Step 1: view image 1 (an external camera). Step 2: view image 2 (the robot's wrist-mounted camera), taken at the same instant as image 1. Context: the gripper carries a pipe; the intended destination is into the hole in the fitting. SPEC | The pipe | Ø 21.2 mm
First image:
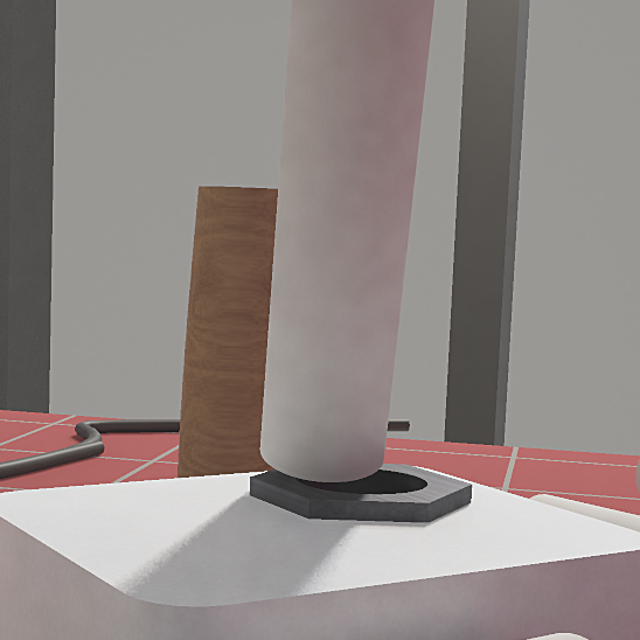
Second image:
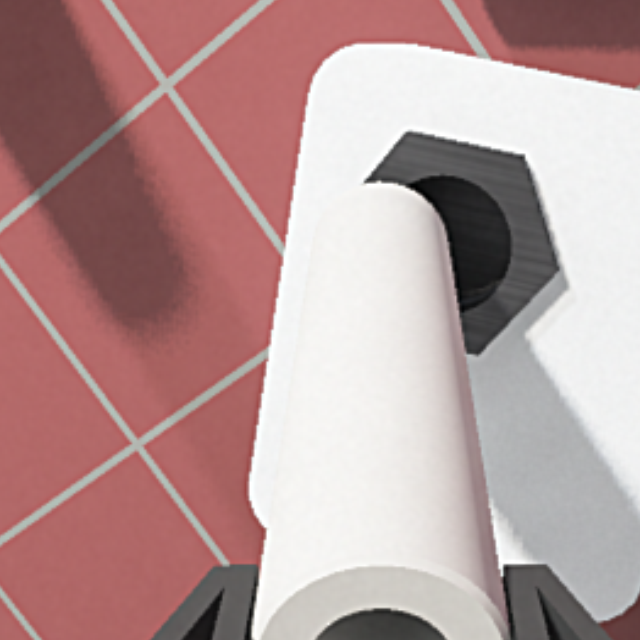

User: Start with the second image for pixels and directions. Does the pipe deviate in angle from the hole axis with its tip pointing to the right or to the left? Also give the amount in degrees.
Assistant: 13 degrees left
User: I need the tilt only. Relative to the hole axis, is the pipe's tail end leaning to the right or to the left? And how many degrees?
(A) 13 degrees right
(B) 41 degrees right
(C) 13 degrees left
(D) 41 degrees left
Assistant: A
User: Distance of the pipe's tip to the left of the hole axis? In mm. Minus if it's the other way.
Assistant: 9
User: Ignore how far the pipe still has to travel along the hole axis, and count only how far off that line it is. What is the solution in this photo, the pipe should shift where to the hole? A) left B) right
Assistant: B
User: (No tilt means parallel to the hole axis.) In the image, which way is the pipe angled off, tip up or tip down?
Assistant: Tip up
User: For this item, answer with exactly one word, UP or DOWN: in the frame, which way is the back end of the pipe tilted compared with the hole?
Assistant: DOWN
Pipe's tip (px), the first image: (322, 453)
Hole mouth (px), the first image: (361, 480)
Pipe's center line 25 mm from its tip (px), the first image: (334, 316)
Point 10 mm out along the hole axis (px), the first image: (364, 420)
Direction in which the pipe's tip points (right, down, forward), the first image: [-0.07, 0.92, 0.39]
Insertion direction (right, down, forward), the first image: [-0.04, 0.99, 0.12]
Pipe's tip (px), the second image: (379, 249)
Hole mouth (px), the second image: (442, 246)
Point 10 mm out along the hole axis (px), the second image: (430, 256)
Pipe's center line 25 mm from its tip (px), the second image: (380, 307)
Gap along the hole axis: 3 mm
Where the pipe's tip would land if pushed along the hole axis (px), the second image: (384, 246)
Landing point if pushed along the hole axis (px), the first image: (321, 471)
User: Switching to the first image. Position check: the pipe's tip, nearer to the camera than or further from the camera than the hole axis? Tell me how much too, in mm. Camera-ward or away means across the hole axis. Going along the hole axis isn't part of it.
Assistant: 6 mm further
